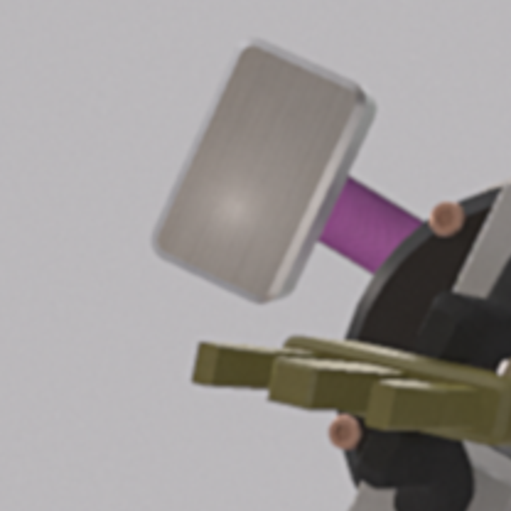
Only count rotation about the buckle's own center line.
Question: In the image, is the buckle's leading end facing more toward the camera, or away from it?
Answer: Toward
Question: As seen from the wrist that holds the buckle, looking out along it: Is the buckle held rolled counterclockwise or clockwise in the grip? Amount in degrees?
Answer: Clockwise, 14.6°
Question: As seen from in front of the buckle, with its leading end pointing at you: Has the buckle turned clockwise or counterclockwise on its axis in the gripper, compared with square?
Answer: Counterclockwise
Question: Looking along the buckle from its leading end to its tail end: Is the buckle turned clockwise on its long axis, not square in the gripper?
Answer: No
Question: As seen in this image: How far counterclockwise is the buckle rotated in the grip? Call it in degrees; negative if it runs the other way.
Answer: 14.6
